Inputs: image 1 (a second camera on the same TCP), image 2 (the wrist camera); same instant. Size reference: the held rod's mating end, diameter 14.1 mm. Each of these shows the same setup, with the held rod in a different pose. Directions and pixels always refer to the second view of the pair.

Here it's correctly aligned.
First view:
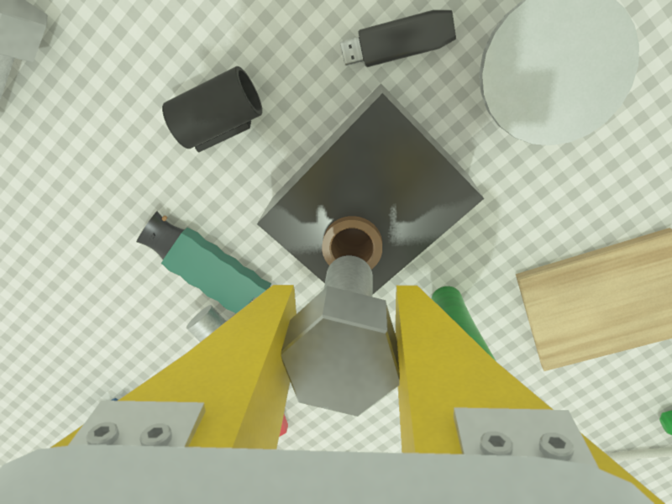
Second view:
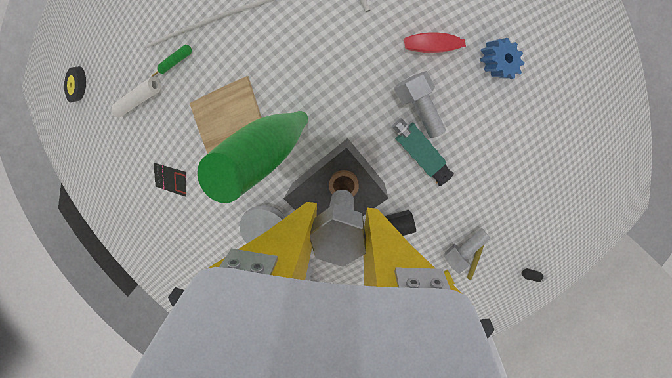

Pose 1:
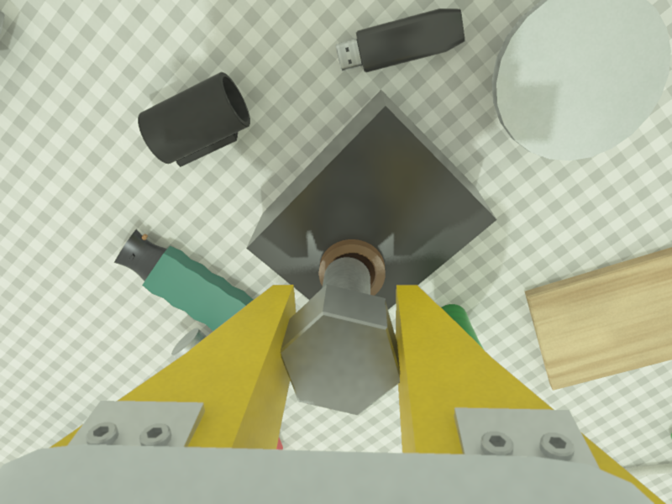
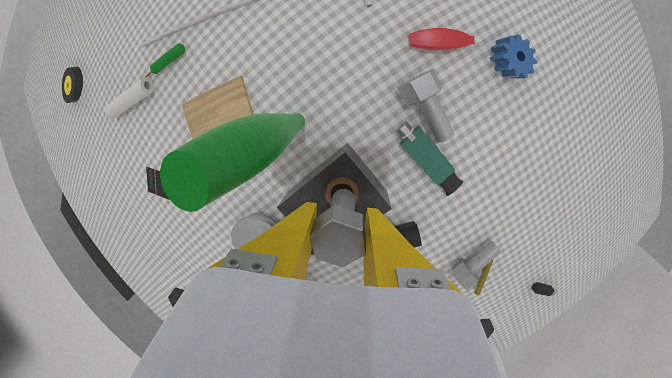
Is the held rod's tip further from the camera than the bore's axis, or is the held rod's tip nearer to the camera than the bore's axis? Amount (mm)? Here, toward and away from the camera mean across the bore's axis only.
further, 0.8 mm
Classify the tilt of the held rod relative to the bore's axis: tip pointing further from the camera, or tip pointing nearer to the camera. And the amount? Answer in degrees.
nearer, 4°
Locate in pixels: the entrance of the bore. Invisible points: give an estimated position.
(342, 194)

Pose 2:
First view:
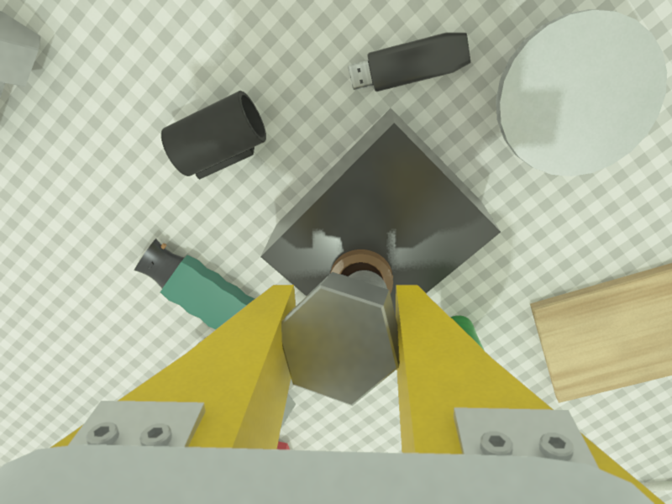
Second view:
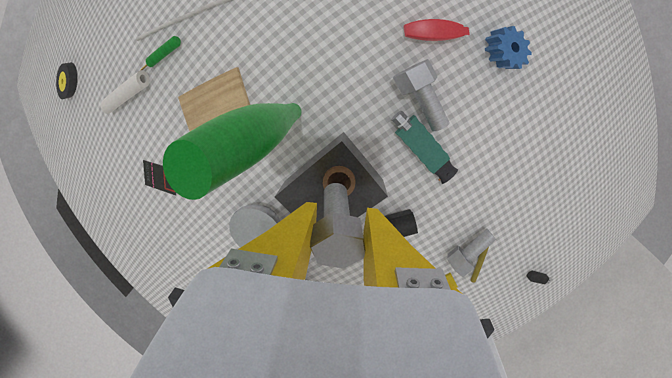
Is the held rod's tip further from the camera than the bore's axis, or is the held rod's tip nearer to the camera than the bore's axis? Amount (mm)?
further, 2.0 mm
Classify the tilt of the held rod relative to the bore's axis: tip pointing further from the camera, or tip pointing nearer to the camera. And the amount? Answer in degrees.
nearer, 13°
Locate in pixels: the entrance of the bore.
(338, 183)

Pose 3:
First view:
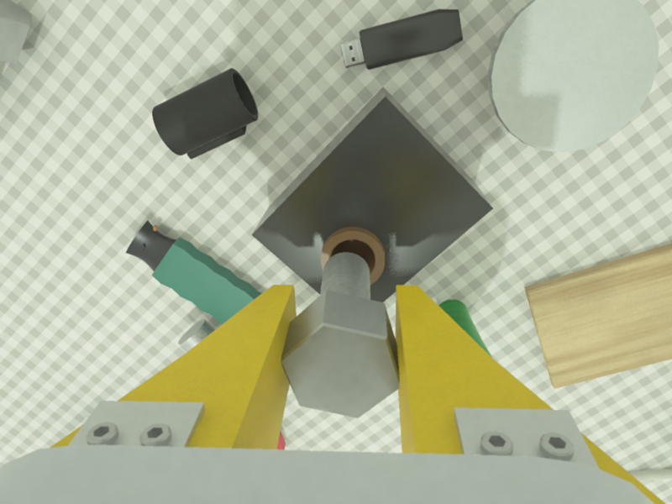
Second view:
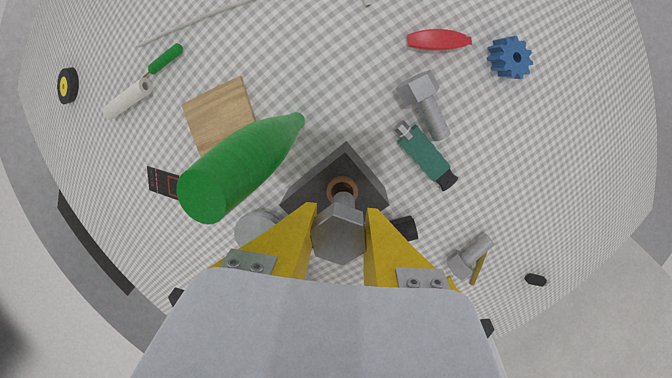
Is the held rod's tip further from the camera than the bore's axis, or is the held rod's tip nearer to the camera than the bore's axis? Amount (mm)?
further, 1.0 mm
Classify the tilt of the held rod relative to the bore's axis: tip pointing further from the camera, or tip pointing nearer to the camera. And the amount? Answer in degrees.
further, 4°
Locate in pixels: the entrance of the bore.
(342, 192)

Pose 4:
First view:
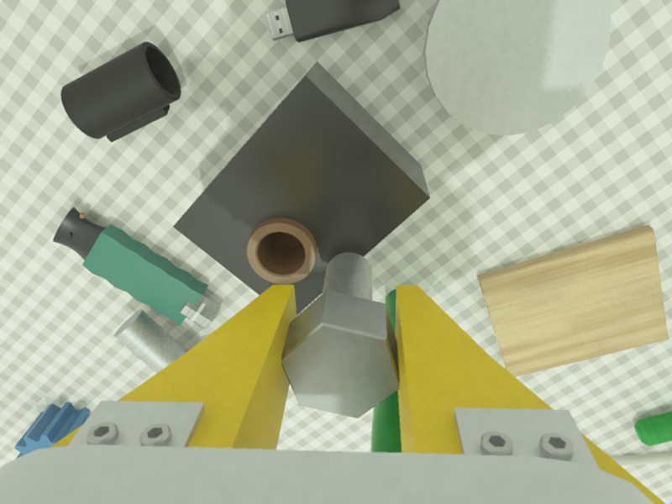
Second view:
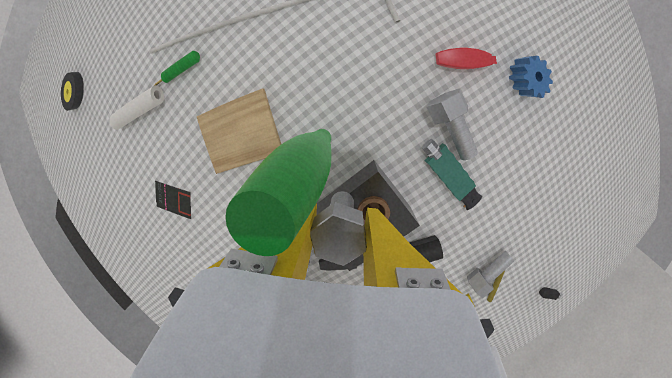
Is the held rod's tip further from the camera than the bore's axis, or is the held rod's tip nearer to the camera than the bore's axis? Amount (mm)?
nearer, 9.3 mm
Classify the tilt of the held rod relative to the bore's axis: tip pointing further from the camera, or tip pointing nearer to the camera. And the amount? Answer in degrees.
0°
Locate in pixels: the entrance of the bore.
(373, 213)
